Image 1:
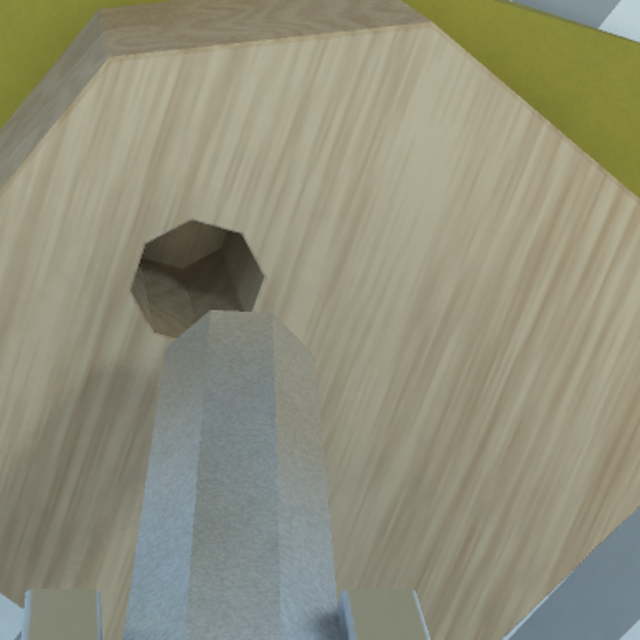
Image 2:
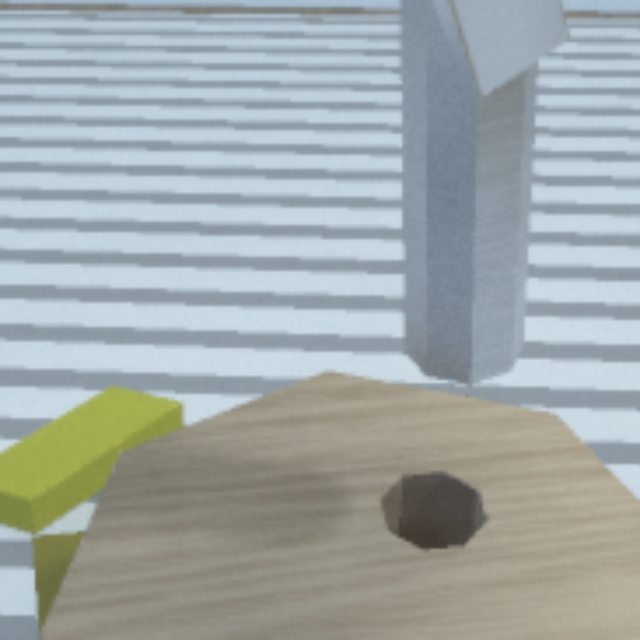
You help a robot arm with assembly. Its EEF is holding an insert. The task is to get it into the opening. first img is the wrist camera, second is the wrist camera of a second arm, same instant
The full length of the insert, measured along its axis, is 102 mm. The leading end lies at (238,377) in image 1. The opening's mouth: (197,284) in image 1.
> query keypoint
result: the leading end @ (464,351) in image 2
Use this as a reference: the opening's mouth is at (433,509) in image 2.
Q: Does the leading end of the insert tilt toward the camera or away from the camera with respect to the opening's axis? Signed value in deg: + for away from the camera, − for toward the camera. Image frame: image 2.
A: -6
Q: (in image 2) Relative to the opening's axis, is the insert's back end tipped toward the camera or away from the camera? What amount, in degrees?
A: away, 6 degrees
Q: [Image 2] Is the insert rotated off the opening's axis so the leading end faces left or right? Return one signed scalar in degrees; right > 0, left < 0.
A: 5
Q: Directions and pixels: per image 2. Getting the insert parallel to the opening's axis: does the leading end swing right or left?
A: left
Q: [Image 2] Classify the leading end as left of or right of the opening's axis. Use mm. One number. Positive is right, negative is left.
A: 2.0
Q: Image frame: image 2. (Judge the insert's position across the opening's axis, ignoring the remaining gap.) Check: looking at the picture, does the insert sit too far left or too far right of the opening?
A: Too far right
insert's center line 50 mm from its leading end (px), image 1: (232,586)
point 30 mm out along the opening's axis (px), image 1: (219,359)
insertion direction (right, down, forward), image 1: [0.00, -0.31, 0.95]
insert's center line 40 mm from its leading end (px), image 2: (468,132)
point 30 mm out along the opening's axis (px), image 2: (447,391)
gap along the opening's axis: 39.7 mm
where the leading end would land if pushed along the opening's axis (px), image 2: (443,511)
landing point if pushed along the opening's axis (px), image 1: (206,275)
